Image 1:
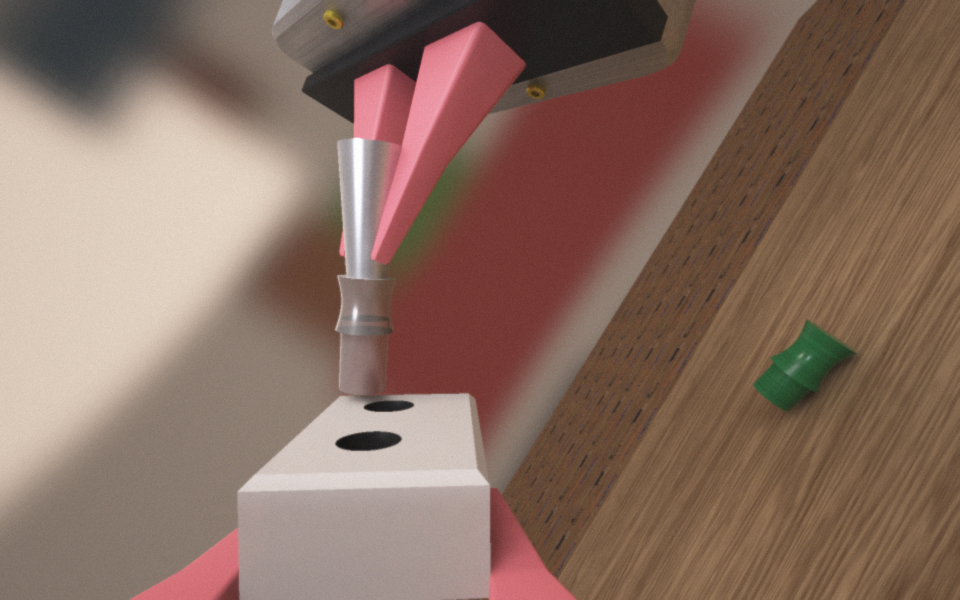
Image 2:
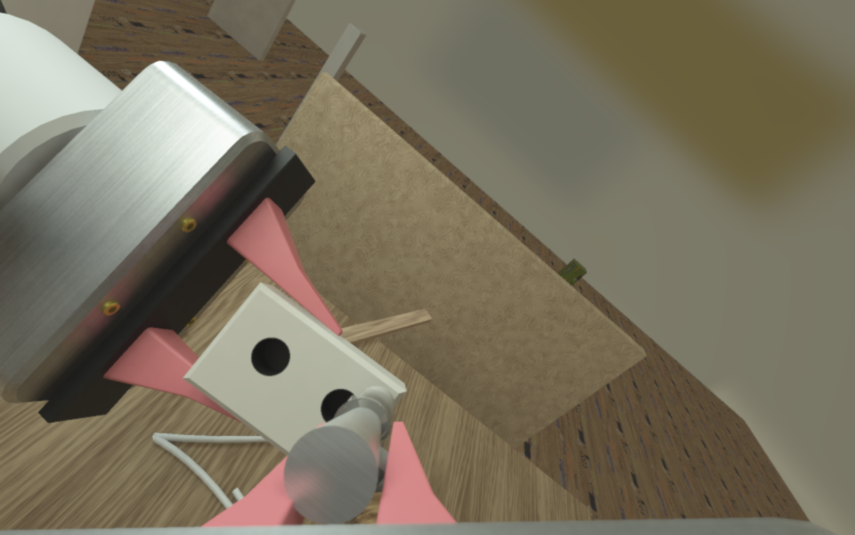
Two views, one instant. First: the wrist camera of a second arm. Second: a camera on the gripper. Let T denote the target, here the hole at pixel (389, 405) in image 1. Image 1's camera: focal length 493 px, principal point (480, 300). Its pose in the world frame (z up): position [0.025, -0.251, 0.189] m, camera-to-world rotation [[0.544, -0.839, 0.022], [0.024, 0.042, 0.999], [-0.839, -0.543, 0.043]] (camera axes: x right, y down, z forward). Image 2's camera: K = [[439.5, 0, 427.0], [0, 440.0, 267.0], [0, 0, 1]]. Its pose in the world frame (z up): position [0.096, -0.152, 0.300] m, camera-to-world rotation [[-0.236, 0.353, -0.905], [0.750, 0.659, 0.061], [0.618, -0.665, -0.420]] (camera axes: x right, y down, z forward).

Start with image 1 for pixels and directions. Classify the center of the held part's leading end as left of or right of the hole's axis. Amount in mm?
6.2 mm left

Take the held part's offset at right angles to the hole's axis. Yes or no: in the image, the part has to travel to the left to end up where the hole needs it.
No

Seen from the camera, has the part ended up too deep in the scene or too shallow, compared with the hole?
Too deep

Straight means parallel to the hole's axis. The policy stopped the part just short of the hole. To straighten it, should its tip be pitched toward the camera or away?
Its tip should be pitched toward the camera.

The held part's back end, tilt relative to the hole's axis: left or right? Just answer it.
Right

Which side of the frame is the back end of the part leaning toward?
Right
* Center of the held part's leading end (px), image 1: (362, 388)
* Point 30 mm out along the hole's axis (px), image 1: (387, 277)
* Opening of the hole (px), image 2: (340, 408)
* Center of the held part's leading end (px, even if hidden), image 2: (376, 404)
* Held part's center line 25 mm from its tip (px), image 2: (363, 425)
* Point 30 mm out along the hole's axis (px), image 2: (327, 433)
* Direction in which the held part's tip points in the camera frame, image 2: [0.02, 0.11, 0.99]
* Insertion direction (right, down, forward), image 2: [-0.09, 0.11, 0.99]
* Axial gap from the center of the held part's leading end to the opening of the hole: 2.6 mm
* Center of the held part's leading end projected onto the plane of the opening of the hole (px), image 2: (376, 403)
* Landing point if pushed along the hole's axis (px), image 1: (362, 398)
